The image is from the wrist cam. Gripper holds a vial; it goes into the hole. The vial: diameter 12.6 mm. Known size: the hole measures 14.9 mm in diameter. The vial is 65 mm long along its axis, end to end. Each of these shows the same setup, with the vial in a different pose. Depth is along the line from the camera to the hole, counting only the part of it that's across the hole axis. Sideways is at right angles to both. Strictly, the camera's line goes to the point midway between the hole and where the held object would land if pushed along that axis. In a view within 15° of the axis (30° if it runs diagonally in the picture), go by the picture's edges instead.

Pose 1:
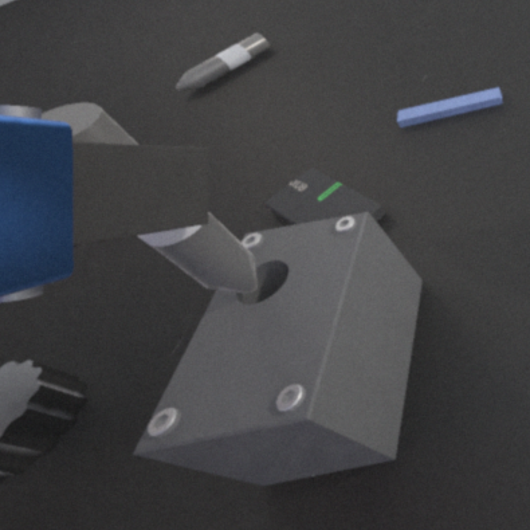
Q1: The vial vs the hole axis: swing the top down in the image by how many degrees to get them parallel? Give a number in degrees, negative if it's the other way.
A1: 3
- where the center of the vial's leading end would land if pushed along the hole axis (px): (253, 290)

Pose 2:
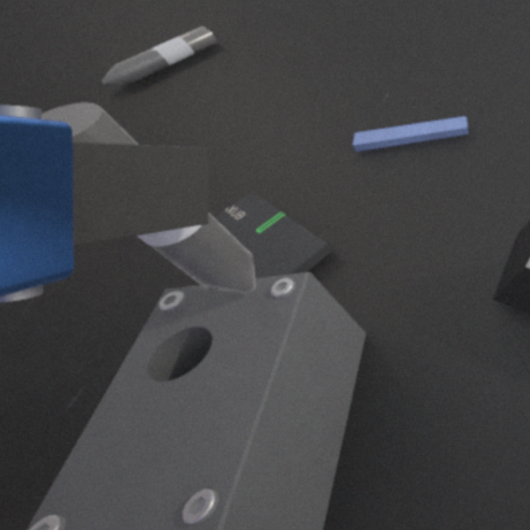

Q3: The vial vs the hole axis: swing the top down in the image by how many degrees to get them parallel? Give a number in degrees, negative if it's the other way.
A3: 0

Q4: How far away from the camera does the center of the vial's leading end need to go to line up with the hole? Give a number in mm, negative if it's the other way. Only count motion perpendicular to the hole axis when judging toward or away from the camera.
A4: 1.5
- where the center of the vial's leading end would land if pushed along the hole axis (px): (255, 293)

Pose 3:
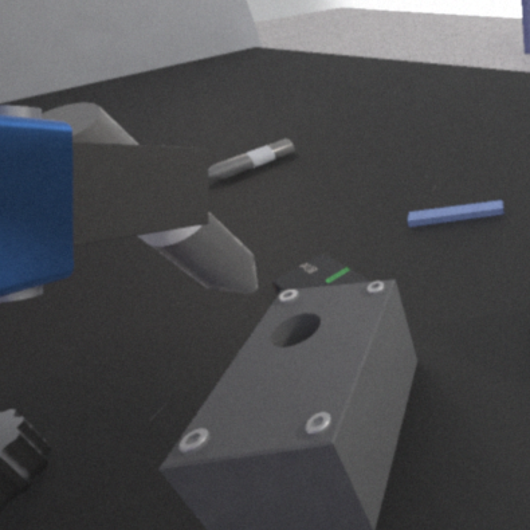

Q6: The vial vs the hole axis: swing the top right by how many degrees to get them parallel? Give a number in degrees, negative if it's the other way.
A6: 13

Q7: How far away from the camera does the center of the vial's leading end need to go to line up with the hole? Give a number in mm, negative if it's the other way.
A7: 6.1
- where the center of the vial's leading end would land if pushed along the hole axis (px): (280, 350)

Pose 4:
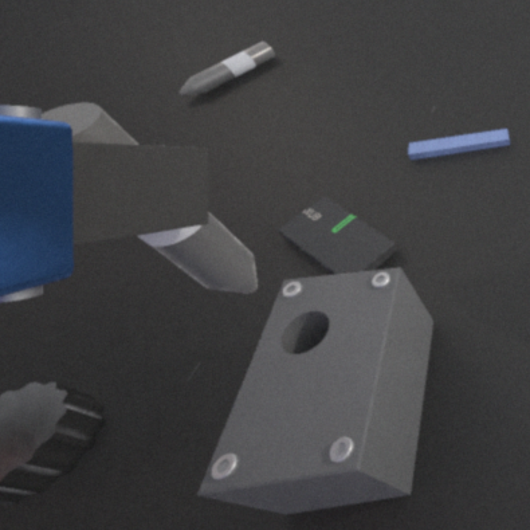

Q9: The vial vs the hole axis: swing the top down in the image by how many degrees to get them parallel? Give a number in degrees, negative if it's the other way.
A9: 0

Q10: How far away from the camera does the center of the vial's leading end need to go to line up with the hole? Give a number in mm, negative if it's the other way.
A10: -5.8
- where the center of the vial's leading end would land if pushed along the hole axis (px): (293, 324)

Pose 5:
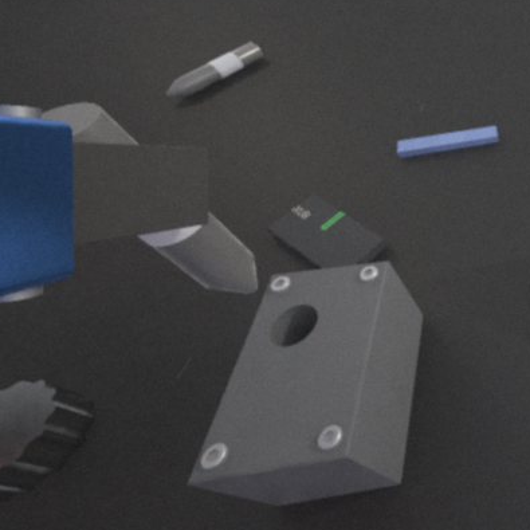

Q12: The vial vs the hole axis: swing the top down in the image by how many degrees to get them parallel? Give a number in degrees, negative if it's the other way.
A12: 0

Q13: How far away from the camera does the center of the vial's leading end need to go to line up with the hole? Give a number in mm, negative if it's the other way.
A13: 0.0
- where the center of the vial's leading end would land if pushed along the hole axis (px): (294, 325)

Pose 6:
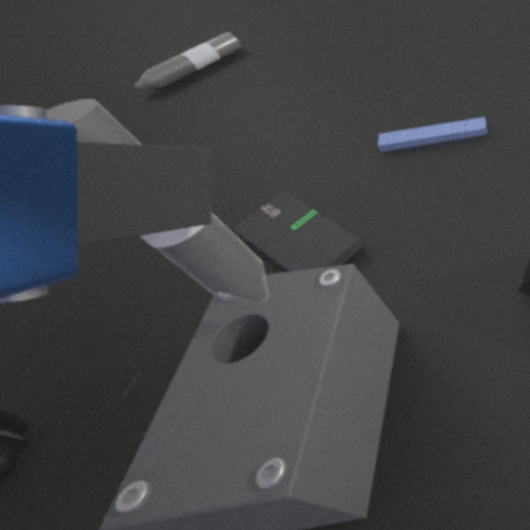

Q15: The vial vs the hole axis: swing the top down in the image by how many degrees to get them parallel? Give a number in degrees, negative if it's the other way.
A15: 1

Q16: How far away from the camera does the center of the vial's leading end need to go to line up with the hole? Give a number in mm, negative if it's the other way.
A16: 4.3
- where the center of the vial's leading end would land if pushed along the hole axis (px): (282, 314)

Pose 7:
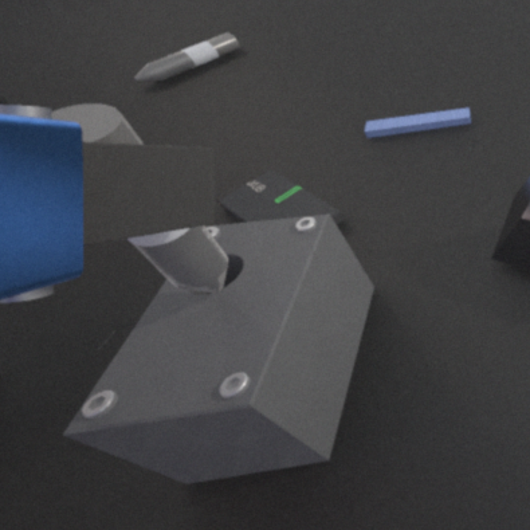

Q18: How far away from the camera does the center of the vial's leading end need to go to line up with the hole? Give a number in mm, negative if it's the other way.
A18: 8.6
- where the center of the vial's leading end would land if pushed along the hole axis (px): (221, 292)

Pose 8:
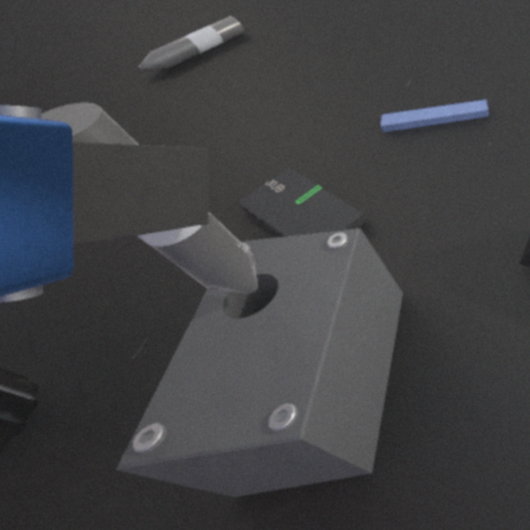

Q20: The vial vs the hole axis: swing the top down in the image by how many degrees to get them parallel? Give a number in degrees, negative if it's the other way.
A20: 0

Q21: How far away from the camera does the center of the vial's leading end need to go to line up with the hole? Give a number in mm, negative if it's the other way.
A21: 2.4
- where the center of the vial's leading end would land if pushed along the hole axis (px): (259, 295)
